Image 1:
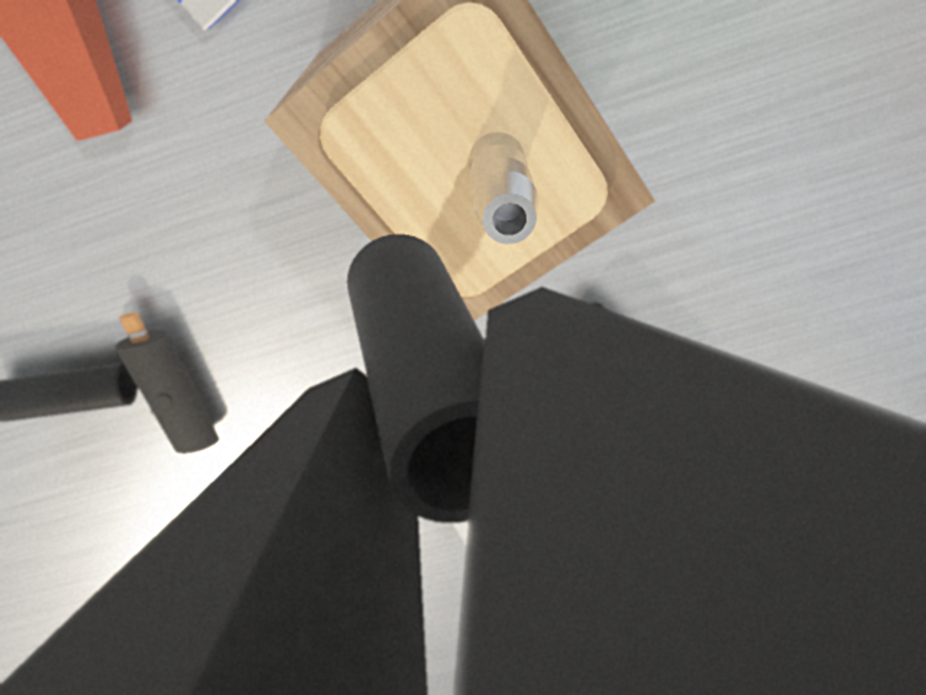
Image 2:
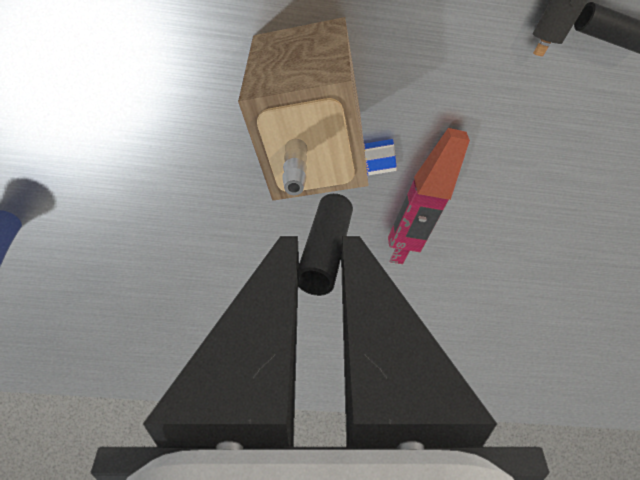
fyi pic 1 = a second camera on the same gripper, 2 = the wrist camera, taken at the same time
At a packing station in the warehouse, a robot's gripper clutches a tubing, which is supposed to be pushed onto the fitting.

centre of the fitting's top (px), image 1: (509, 219)
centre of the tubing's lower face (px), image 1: (396, 279)
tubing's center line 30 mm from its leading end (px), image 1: (449, 423)
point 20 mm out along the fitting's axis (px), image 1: (525, 293)
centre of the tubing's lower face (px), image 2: (336, 206)
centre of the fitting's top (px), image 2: (293, 187)
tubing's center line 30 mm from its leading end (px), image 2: (318, 268)
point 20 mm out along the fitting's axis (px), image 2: (291, 227)
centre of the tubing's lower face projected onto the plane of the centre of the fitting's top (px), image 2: (335, 192)
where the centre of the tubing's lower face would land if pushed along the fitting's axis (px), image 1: (399, 253)
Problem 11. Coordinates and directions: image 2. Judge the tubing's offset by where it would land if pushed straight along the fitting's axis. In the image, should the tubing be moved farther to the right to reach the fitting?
No
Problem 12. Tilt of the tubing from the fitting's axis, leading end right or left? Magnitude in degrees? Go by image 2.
right, 12°
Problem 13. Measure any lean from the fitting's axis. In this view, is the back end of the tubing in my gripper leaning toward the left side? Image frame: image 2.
Yes
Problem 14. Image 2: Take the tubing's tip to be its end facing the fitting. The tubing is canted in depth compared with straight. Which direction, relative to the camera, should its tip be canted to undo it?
Toward the camera
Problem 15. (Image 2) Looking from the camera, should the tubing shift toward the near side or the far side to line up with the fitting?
Near side
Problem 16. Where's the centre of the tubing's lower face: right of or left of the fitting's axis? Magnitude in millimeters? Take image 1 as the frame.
left, 14.2 mm
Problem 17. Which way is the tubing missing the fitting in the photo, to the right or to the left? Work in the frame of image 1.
It's missing it to the left.
